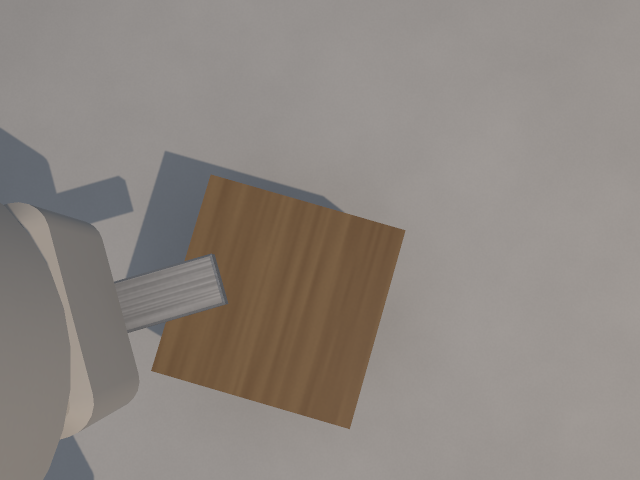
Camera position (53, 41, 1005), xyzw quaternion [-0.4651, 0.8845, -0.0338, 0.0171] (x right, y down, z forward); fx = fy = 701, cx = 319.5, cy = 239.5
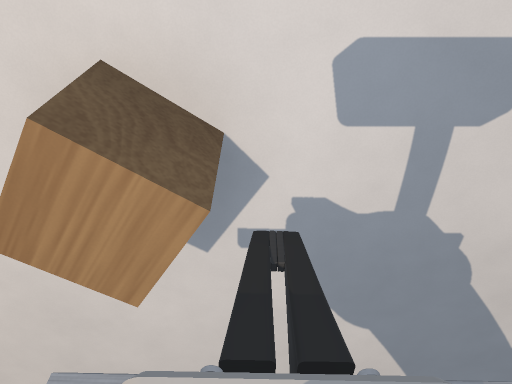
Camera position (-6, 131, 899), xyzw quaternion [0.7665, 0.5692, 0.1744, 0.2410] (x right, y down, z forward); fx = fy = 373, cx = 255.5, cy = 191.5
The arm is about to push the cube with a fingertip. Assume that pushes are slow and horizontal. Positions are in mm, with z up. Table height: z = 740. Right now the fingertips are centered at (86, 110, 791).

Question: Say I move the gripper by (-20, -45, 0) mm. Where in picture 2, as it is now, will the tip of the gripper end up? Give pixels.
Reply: (143, 221)

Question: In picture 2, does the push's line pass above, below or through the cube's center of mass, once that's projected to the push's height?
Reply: Through it

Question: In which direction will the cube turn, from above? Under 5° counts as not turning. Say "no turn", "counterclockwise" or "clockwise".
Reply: no turn
